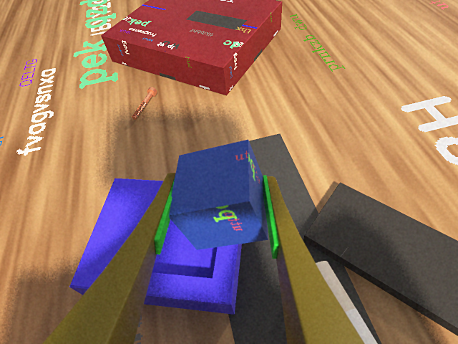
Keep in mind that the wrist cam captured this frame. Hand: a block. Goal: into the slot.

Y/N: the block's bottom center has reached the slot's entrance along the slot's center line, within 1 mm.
no
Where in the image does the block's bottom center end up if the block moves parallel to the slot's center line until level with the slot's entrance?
[234, 229]
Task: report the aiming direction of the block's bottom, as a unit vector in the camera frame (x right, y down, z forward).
[0.32, 0.64, 0.70]
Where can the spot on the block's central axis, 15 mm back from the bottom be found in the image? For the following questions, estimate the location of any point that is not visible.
[217, 187]
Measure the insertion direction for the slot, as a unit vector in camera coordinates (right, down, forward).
[0.09, 0.60, 0.80]
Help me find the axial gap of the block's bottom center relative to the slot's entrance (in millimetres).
12.4
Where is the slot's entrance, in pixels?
[181, 236]
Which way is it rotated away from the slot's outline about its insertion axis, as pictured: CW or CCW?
CCW
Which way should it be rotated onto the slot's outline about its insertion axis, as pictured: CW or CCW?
CW
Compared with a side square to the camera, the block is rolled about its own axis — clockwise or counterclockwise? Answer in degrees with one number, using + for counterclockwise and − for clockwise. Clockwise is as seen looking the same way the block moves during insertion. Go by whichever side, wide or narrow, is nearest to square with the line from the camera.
-26
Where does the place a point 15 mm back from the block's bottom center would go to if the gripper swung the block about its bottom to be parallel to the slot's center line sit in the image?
[228, 190]
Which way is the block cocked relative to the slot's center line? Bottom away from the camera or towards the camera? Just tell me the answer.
towards
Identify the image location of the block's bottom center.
[232, 213]
